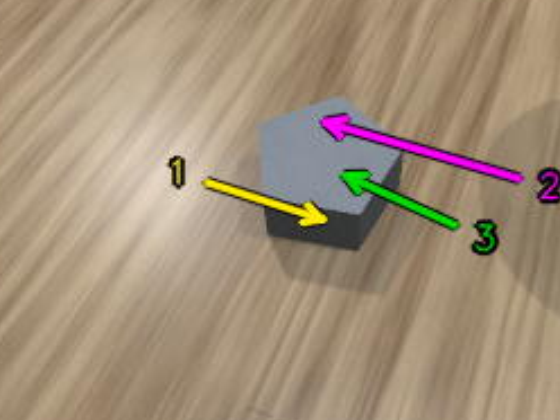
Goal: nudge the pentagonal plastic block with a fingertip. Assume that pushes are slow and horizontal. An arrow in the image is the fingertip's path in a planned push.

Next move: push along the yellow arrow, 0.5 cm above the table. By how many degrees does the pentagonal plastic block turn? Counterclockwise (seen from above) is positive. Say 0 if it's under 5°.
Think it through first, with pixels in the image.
The push goes from (207, 182) to (322, 219).
In the image, it goes mostly right.
The center of mass is at (325, 173). Projected to the push's height, it's at (325, 181).
The push's line passes below the center of mass.
Pushing right, below the center of mass, turns it counterclockwise.
Answer: 33
